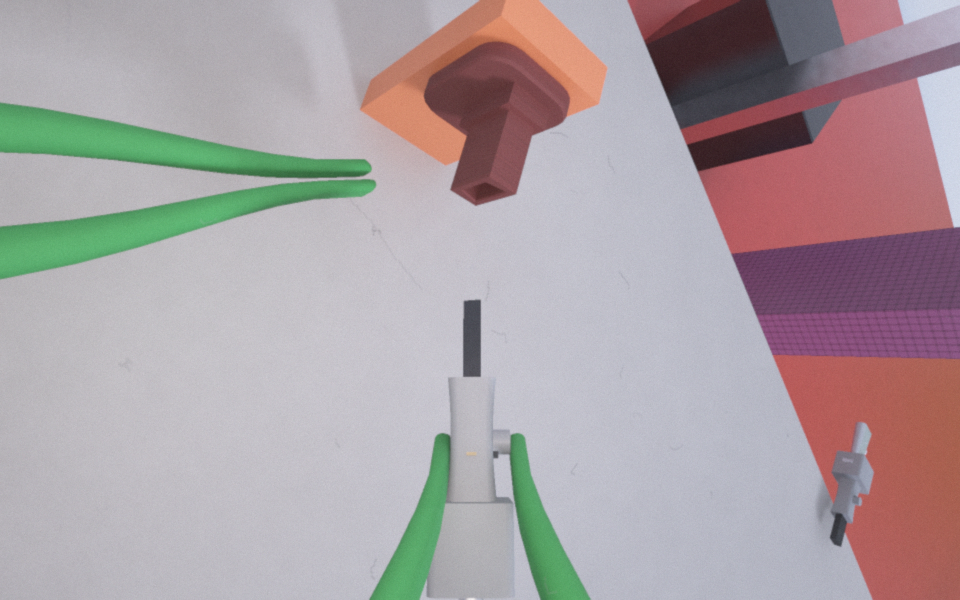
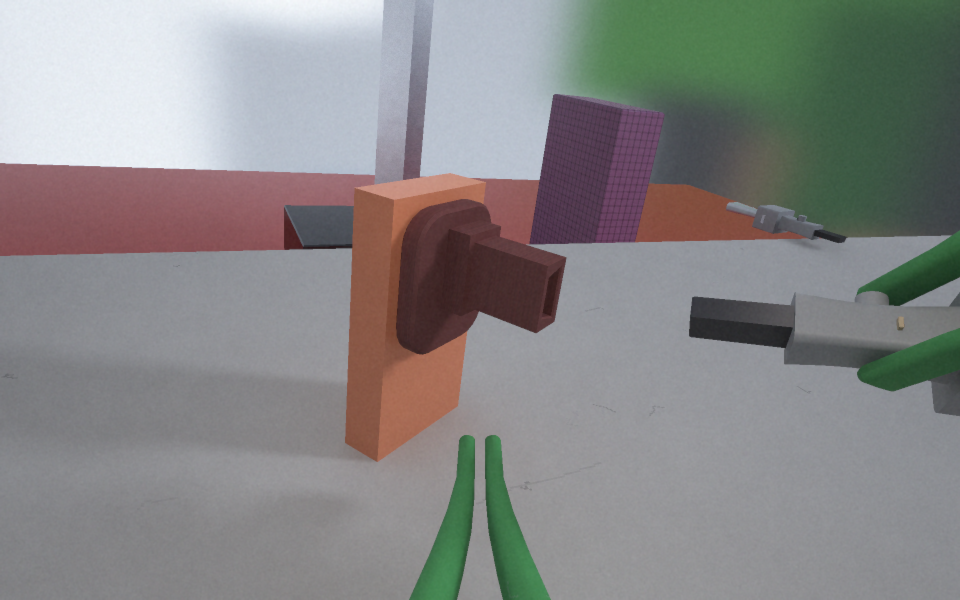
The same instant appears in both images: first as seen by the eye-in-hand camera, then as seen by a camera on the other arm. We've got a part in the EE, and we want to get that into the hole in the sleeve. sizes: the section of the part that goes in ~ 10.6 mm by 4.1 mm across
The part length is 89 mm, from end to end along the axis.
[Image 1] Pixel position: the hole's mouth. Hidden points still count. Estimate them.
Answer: (482, 192)
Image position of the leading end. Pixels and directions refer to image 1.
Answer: (472, 305)
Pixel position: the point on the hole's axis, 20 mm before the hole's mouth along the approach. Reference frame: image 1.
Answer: (461, 263)
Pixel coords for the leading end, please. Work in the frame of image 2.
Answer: (690, 318)
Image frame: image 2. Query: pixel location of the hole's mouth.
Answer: (551, 295)
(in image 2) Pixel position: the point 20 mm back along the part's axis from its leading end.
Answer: (800, 330)
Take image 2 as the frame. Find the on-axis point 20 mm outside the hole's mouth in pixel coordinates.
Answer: (635, 324)
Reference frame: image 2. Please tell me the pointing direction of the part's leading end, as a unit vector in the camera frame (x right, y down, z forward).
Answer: [-0.93, -0.10, 0.36]
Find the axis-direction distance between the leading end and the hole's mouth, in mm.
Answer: 29.4 mm
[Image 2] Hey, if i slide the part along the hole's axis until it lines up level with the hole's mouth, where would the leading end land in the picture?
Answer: (562, 276)
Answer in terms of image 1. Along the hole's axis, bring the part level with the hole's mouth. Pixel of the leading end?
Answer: (502, 196)
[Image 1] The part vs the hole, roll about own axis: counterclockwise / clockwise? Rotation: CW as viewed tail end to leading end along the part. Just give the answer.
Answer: Counterclockwise
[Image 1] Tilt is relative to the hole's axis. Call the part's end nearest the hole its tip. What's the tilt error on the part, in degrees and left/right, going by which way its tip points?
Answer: 15° left
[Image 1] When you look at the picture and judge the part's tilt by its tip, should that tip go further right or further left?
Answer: The tip should go further right.
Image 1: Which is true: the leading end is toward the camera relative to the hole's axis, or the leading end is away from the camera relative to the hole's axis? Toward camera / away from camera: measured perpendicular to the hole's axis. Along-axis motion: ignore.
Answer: Toward
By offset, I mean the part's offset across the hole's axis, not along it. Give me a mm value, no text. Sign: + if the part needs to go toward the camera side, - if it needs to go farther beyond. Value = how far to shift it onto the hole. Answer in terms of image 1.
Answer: -0.7
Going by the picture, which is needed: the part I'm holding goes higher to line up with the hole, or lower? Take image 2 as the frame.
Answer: lower
